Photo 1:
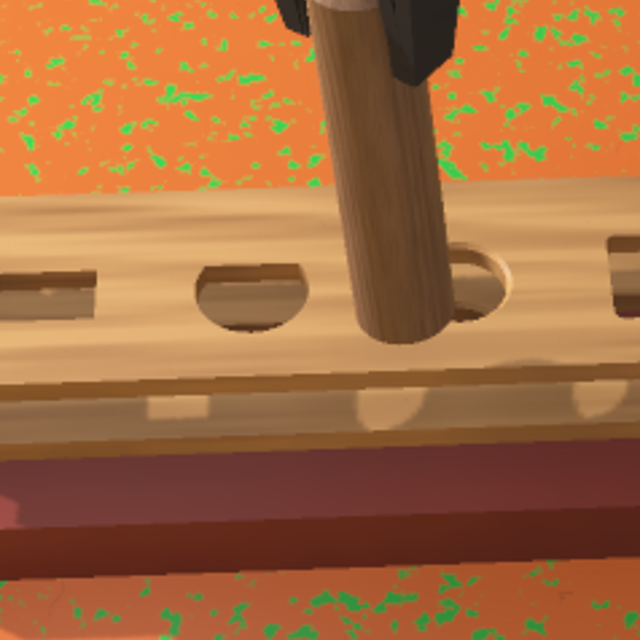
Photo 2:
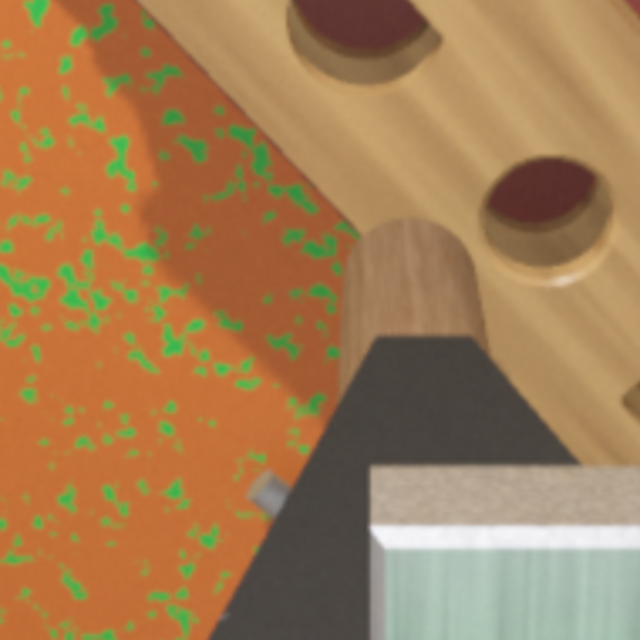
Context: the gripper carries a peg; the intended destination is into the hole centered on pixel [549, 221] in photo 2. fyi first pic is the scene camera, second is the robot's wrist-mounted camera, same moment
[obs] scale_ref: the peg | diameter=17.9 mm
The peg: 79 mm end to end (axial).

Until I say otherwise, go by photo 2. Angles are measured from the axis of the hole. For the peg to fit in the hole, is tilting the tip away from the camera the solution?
No
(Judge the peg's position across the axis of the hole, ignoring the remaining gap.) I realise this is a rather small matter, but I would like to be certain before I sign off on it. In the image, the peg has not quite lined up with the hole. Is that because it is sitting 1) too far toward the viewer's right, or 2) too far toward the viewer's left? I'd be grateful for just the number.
2
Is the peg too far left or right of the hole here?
left
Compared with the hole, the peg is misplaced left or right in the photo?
Left
